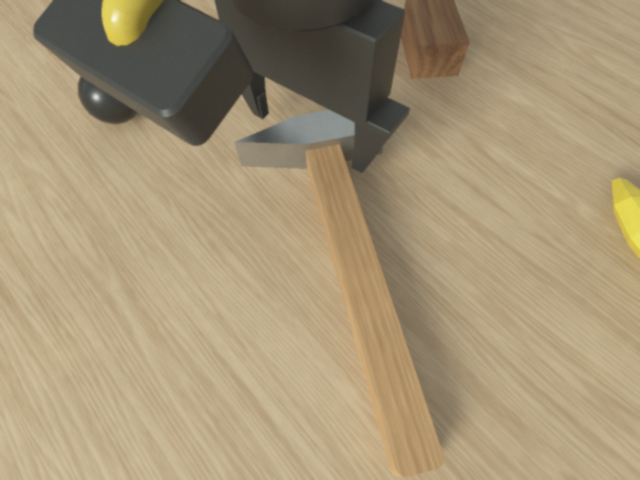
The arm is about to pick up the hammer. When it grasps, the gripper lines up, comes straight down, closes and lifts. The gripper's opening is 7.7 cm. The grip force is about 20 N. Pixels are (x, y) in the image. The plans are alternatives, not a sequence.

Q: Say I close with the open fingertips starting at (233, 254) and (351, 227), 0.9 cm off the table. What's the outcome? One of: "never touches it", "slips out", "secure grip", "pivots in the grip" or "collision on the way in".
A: collision on the way in

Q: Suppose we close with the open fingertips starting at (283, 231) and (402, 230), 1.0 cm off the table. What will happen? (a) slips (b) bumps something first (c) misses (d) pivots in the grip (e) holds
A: d
